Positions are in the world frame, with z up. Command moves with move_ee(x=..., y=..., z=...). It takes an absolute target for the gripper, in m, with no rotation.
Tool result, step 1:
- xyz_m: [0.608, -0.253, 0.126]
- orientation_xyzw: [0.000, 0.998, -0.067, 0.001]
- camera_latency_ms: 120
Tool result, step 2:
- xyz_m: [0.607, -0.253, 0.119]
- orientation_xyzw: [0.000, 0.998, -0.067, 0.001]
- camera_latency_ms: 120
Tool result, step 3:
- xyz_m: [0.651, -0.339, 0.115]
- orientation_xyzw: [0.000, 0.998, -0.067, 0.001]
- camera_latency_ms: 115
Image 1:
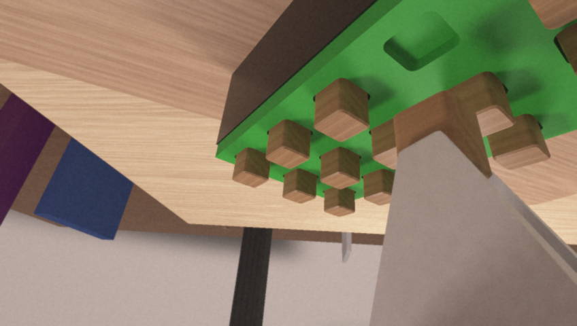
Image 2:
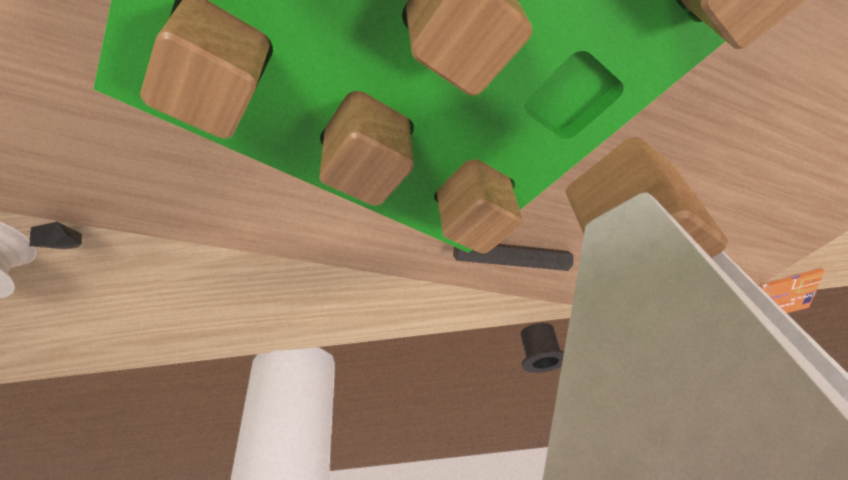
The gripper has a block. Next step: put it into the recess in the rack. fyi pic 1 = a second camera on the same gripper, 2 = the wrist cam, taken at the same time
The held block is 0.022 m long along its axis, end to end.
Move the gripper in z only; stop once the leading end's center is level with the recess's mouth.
move_ee(x=0.651, y=-0.339, z=0.083)

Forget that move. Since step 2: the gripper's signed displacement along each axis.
[0.044, -0.086, -0.004]

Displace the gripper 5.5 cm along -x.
move_ee(x=0.596, y=-0.339, z=0.115)
